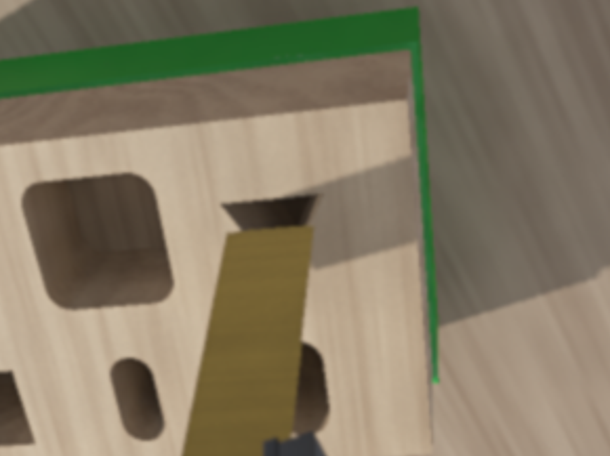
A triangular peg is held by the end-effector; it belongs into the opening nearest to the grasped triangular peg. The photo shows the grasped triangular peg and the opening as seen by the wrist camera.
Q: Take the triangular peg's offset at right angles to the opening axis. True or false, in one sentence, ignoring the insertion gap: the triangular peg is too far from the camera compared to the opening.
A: True, it is too far from the camera.
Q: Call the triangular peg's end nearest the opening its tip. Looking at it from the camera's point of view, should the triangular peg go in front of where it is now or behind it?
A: front
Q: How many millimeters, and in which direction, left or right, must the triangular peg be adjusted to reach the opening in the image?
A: 1 mm, left
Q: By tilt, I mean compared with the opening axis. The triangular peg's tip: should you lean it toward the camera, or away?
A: away
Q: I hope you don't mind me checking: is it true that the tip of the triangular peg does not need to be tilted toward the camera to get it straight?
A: Yes
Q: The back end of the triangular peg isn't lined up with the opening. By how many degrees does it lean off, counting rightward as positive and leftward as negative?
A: +3.8°
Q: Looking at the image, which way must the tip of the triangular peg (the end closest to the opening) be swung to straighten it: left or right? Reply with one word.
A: right
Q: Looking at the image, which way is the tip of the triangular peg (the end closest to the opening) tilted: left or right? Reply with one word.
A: left
